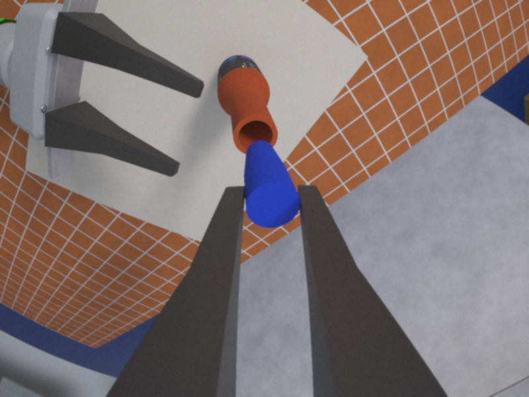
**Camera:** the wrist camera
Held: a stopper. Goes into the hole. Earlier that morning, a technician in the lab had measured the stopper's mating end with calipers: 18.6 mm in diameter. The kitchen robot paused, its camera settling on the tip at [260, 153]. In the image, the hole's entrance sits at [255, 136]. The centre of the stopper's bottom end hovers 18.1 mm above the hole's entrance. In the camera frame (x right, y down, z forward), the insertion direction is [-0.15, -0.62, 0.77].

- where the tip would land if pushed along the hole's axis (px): [255, 137]
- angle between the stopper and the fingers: 9°
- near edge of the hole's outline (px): [251, 121]

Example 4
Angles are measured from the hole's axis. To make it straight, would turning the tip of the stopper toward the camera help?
Yes

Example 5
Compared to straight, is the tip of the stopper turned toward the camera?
No
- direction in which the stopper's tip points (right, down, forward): [-0.12, -0.55, 0.83]

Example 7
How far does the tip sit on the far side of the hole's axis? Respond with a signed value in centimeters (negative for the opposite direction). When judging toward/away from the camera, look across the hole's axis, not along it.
+0.08
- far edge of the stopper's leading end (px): [263, 165]
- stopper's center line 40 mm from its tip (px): [271, 198]
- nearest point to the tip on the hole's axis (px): [260, 152]
